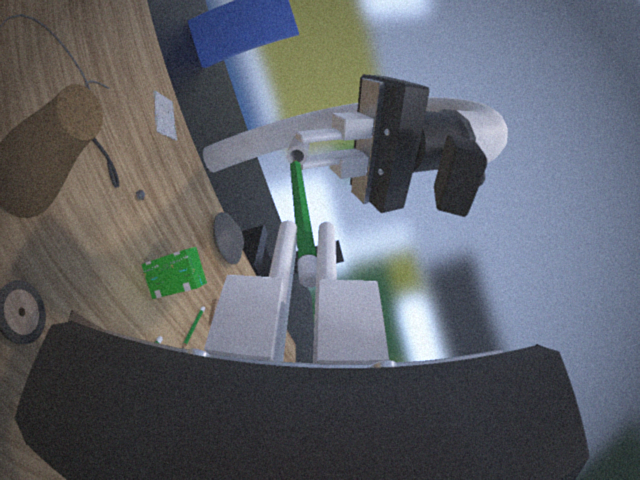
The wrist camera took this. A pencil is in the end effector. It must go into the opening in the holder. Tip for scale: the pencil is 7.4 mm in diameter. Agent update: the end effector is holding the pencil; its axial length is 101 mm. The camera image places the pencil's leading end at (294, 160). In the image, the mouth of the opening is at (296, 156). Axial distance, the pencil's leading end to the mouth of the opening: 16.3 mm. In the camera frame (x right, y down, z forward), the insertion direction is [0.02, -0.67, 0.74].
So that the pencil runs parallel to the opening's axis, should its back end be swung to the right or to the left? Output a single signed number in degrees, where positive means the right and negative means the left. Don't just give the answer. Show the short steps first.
Leading end at (294, 160)
50 mm back along its center line: (299, 200)
If it were straight, that would be at (283, 201)
The difference has a component of 15.3 px to the right
At about 2.1 px/mm, that's 15.3 / 2.1 = 7.3 mm
Its back end leans asin(7.3 / 50) = 8° that way, so its leading end points to the left
Answer: -8
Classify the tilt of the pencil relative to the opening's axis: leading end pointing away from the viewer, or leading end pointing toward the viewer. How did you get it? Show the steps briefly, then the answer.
Leading end at (294, 160)
50 mm back along its center line: (299, 200)
If it were straight, that would be at (283, 201)
The difference has a component of 4.2 px toward the viewer
At about 1.76 px/mm, that's 4.2 / 1.76 = 2.4 mm
Its back end leans asin(2.4 / 50) = 3° that way, so its leading end points away from the viewer
Answer: away
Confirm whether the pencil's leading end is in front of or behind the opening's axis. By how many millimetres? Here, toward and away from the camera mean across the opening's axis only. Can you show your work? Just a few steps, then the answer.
Leading end at (294, 160), opening at (296, 156)
Gap along the axis ≈ 16.3 mm
Pushed straight in, it lands at (297, 151)
Its miss has a component of 5.1 px toward the viewer
Scale that way ≈ 1.3 px/mm
Offset = 5.1 / 1.3 = 3.9 mm
Answer: in front, 3.9 mm
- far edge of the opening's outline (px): (295, 162)
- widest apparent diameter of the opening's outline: 14 px
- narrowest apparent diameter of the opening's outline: 13 px
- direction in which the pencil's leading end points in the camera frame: [-0.14, -0.67, 0.73]
